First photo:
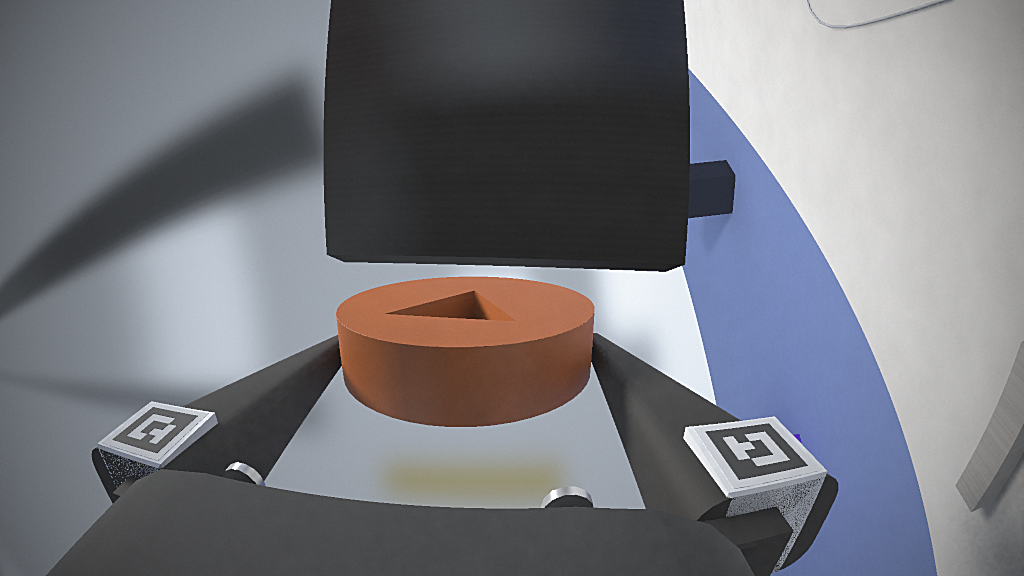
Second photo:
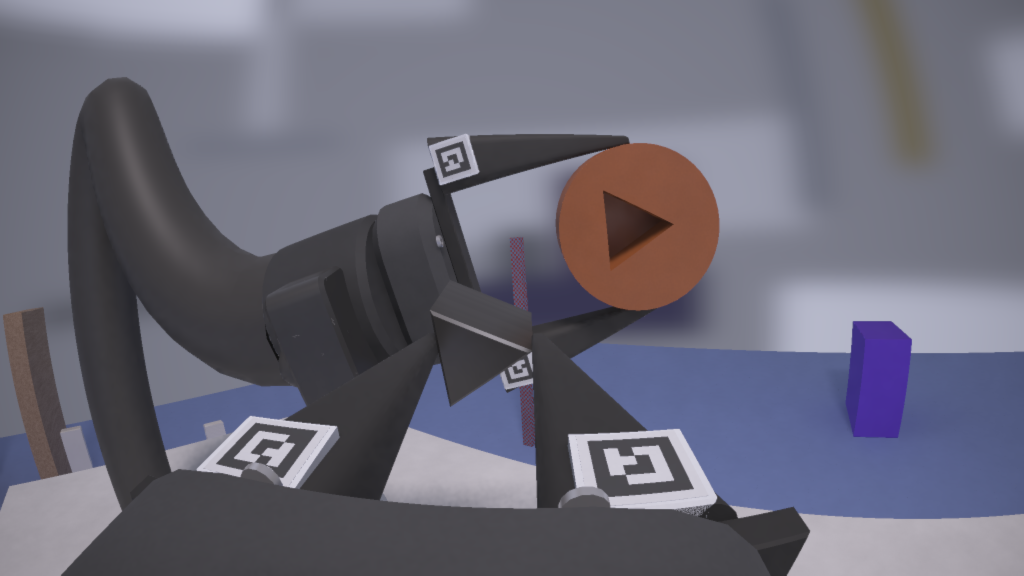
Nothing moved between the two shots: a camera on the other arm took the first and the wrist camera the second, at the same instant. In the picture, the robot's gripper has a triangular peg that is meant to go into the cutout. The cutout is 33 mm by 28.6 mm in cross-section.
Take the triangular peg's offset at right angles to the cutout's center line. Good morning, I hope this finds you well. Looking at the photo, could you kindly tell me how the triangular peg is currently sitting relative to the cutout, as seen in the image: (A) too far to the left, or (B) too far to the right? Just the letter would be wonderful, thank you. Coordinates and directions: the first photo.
B

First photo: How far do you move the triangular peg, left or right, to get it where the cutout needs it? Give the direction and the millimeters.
7.5 mm left

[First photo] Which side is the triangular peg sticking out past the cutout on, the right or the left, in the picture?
right

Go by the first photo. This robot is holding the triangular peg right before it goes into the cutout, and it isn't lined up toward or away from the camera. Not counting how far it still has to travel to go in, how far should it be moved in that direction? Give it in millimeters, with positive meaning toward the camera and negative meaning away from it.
-64.3 mm

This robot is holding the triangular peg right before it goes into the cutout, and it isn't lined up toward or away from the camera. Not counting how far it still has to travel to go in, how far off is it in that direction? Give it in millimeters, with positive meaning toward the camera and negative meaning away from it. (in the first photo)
+64.3 mm

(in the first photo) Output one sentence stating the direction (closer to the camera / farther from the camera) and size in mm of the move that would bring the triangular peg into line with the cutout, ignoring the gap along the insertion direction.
Move it 64.3 mm farther from the camera.
